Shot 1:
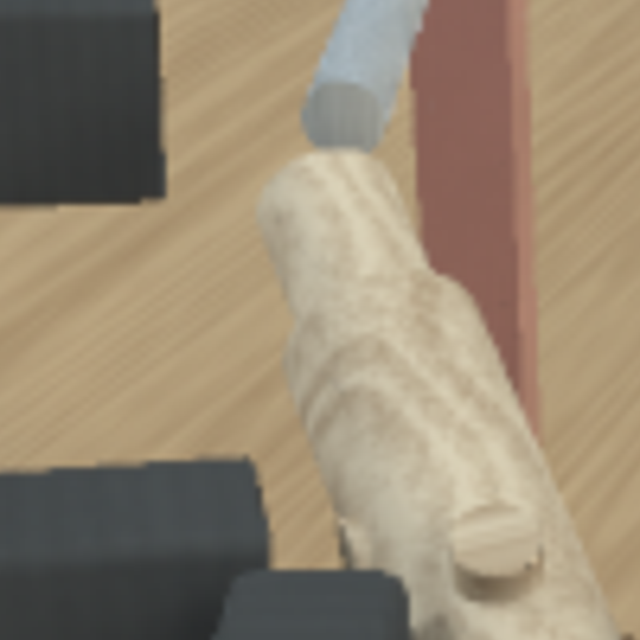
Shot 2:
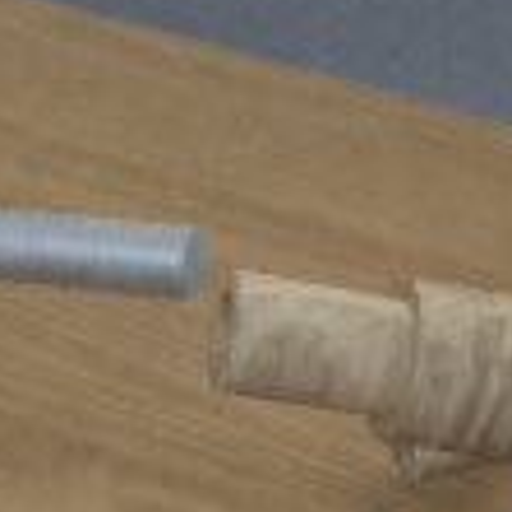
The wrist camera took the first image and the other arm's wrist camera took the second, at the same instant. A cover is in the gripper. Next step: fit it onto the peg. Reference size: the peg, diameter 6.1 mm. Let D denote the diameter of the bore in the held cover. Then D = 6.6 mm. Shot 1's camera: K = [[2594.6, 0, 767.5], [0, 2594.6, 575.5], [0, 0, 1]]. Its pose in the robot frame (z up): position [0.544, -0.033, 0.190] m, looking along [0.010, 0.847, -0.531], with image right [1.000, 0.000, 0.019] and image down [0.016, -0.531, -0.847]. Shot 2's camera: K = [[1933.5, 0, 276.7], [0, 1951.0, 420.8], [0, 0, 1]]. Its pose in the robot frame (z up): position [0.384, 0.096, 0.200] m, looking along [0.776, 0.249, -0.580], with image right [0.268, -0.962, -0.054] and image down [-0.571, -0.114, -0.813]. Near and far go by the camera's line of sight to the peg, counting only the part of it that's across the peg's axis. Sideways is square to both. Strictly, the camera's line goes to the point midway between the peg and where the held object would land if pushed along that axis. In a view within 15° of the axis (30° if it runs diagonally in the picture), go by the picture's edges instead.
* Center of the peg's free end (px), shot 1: (343, 120)
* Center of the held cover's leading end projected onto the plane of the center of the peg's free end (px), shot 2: (193, 326)
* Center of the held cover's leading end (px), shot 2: (221, 329)
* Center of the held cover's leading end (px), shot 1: (324, 200)
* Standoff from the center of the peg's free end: 2 mm

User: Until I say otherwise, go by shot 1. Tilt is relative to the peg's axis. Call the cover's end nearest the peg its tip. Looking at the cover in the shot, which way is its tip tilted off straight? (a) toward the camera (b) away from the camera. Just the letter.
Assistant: a

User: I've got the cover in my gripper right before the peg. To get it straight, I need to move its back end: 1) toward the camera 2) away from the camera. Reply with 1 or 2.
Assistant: 1
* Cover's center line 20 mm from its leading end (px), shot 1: (402, 394)
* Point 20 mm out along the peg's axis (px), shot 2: (429, 287)
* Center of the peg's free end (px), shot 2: (193, 264)
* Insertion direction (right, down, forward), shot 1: [0.00, -0.53, 0.85]
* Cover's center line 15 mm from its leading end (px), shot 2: (389, 358)
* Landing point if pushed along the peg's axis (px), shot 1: (329, 187)
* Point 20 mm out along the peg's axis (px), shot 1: (301, 236)

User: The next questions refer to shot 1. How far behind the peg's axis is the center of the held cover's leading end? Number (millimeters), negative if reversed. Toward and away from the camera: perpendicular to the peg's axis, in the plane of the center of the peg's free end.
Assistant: 5
